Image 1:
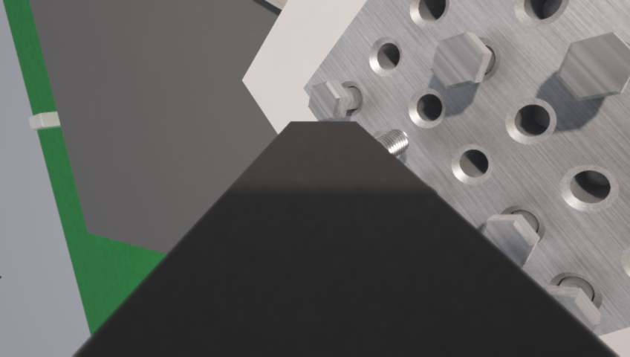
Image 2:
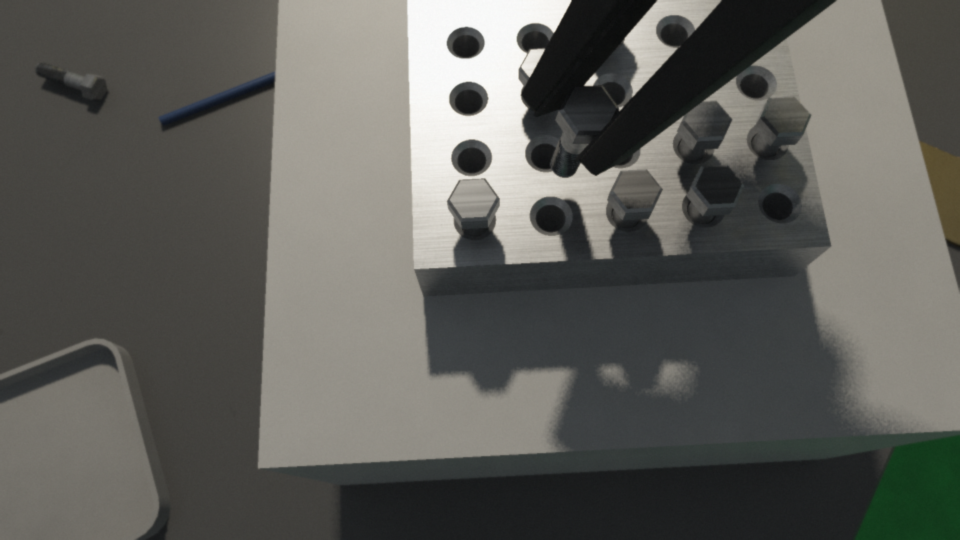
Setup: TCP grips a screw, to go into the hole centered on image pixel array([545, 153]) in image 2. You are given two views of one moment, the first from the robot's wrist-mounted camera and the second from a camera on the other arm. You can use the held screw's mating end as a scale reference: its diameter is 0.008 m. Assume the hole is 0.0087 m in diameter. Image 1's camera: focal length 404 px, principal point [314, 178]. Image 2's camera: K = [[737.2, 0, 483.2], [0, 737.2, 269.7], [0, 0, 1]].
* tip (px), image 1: [398, 140]
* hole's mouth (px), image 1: [426, 108]
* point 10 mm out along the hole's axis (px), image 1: [410, 111]
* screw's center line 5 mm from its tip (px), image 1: [389, 145]
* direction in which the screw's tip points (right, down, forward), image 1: [0.67, -0.34, 0.67]
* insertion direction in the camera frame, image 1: [0.66, -0.22, 0.72]
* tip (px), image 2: [564, 165]
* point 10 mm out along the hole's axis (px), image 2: [547, 137]
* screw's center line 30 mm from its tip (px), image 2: [584, 120]
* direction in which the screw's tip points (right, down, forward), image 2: [-0.06, 0.22, 0.97]
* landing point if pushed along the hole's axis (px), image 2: [561, 180]
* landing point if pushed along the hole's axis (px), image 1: [413, 136]
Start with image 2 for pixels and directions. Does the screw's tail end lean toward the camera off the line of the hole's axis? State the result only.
yes
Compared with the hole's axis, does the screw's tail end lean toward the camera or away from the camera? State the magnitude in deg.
toward, 4.8 degrees
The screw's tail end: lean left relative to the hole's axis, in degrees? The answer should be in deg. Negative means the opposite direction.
-5.3
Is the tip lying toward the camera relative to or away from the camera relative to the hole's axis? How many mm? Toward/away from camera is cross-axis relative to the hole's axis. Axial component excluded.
toward, 8 mm
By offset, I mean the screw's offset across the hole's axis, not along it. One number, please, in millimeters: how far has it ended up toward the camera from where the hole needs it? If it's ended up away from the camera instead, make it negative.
+8 mm
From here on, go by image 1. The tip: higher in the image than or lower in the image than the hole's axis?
lower
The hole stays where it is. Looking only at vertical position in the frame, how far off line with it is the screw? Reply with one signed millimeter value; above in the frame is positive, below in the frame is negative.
-7 mm
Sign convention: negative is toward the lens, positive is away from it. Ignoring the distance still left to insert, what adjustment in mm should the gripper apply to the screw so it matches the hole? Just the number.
-6
